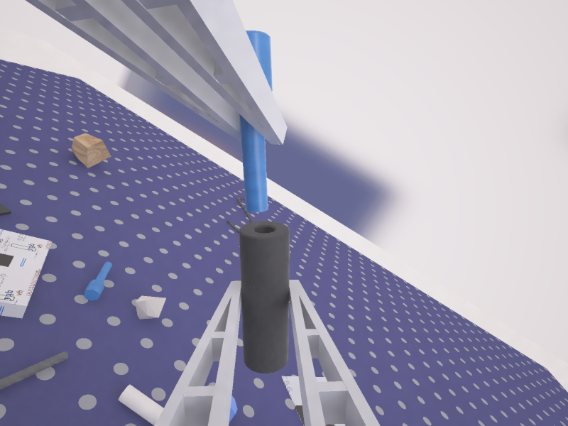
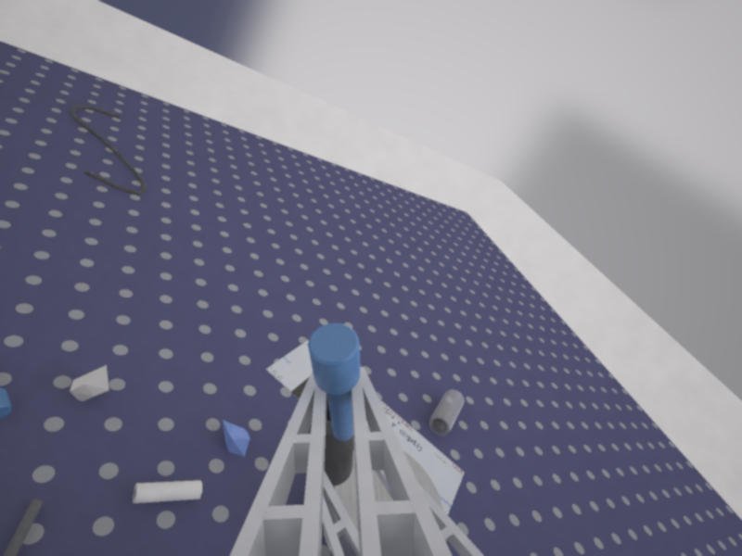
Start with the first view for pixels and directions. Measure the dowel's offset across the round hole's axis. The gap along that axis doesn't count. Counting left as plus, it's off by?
2.0 mm
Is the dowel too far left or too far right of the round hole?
left
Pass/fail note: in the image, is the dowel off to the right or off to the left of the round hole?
Off to the left
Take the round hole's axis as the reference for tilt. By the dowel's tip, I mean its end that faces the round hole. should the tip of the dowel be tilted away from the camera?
yes
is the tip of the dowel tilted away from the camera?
no
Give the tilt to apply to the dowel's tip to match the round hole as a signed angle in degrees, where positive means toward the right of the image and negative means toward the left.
-2°
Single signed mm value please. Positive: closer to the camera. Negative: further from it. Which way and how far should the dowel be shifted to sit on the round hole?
-10.7
